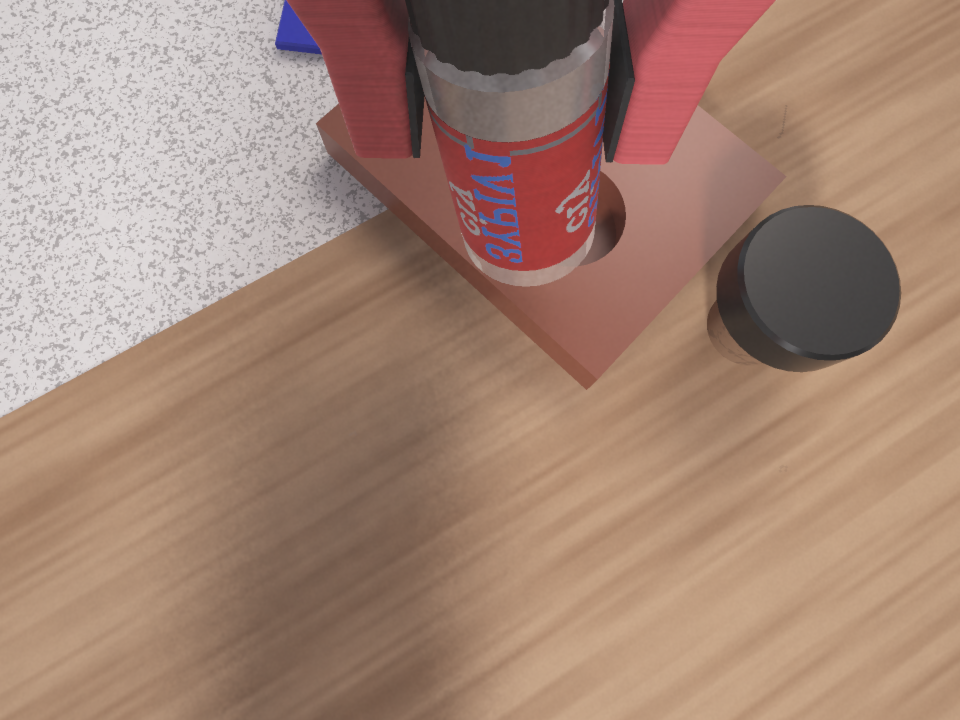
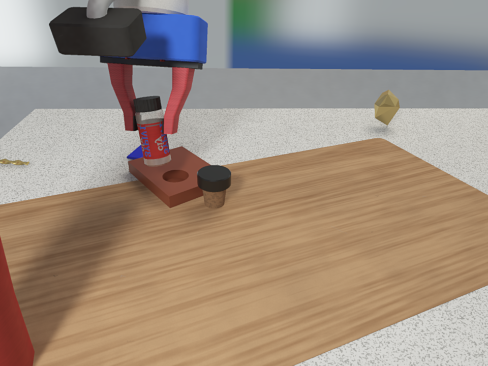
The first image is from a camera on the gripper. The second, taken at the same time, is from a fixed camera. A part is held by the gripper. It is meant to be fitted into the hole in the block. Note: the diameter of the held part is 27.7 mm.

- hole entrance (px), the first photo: (568, 212)
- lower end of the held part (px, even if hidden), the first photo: (528, 233)
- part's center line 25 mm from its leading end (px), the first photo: (521, 155)
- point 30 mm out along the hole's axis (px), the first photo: (590, 147)
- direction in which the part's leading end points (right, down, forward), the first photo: [0.12, 0.36, 0.92]
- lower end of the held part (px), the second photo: (158, 163)
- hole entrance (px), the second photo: (175, 175)
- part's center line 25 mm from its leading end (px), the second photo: (154, 140)
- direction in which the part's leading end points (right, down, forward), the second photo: [0.09, 0.93, 0.35]
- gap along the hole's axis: 23 mm
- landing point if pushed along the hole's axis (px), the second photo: (160, 182)
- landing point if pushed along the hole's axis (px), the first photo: (519, 272)
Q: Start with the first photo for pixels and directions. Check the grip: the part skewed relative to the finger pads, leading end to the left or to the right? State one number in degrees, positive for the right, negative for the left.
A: 8
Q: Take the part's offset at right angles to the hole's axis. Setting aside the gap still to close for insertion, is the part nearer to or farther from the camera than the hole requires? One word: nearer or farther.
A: nearer
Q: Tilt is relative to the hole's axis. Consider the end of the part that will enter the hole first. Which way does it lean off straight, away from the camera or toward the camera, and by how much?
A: Toward the camera, 6°
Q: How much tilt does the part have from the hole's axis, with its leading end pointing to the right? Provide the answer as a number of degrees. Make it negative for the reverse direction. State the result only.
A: 10
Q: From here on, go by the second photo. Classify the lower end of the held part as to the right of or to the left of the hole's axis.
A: left
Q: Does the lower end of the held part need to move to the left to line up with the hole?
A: no
